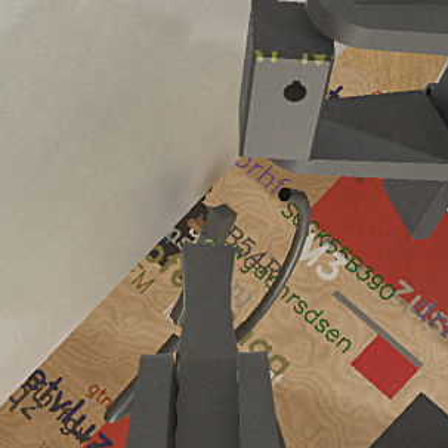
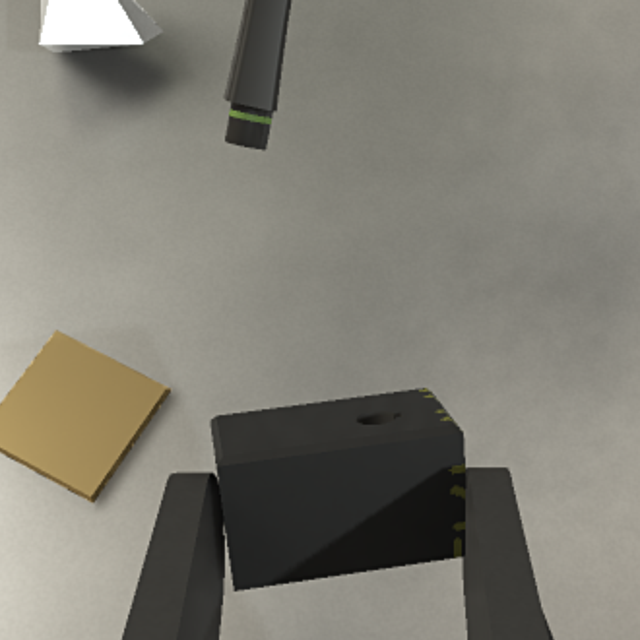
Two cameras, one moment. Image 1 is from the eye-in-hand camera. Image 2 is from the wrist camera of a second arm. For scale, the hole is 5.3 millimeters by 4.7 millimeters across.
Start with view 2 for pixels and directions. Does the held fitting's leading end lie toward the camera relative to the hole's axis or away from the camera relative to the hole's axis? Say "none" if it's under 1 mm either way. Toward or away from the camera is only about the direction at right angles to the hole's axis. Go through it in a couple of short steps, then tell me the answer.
View 2: leading end at (242, 145), hole at (375, 417)
View 1: leading end at (207, 243), hole at (294, 92)
Let g be the gap along the axis, d the offset away from view 2's camera, and s the offset to the right in view 2
s ≈ -12.2 mm
In view 2 it looks 32.9 mm out along the axis: 0.94 g + 0.33 d + 0.02 s = 32.9
In view 1 it looks -17.5 mm across the axis (right is positive): -0.96 d + 0.29 s = -17.5
Solving: g = 30.2 mm, d = 14.5 mm
Answer: Away
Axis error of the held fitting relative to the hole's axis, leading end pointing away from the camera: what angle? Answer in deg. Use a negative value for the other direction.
-2
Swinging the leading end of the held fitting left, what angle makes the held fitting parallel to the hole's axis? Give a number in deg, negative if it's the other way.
-17
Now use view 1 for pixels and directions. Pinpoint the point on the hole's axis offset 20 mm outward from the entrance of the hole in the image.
(299, 168)
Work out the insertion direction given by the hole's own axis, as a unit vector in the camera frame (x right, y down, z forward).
[0.01, -0.85, 0.53]
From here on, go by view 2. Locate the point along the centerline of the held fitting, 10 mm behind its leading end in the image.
(258, 55)
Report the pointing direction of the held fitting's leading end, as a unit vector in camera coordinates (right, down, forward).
[-0.21, 0.93, 0.31]
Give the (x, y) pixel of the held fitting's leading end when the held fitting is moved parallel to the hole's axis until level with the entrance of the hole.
(270, 389)
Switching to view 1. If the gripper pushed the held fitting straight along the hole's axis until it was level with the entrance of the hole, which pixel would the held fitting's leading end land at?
(210, 128)
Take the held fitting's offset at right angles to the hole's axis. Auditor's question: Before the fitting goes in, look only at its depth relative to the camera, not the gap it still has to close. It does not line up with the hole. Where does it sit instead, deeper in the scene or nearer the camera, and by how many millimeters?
Deeper in the scene, 8.6 mm
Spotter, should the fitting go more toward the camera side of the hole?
Yes
